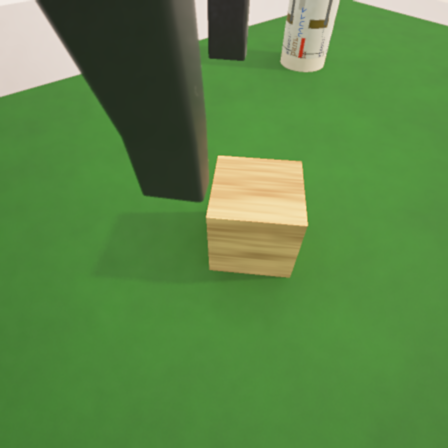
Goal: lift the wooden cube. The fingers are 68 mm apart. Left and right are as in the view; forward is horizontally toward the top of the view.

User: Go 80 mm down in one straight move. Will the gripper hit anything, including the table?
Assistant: Yes
